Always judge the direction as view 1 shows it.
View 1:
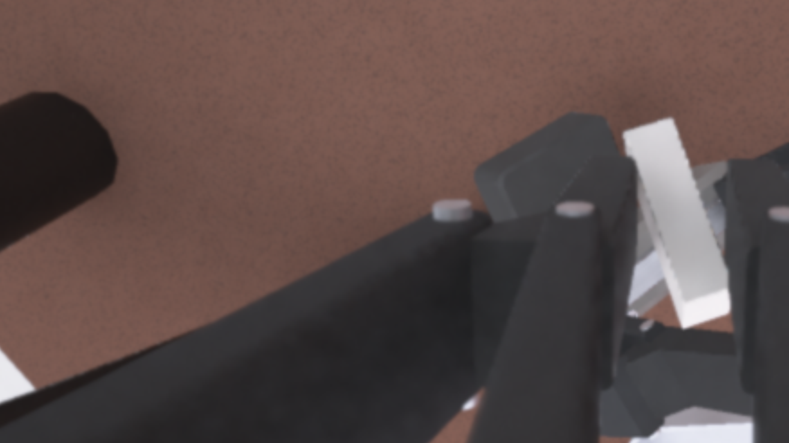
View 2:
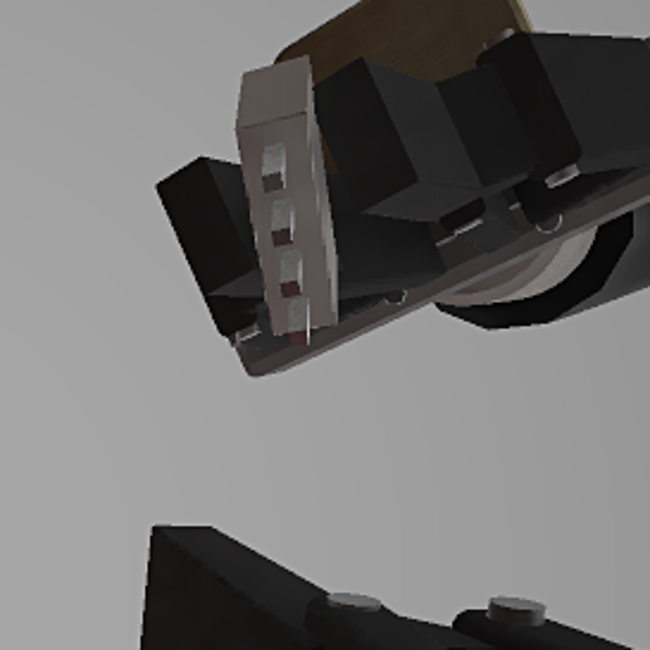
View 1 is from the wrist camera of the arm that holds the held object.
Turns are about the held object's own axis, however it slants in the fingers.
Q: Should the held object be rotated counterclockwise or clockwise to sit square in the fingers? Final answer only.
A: Clockwise
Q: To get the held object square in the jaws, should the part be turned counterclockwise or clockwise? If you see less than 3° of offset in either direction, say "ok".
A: Clockwise
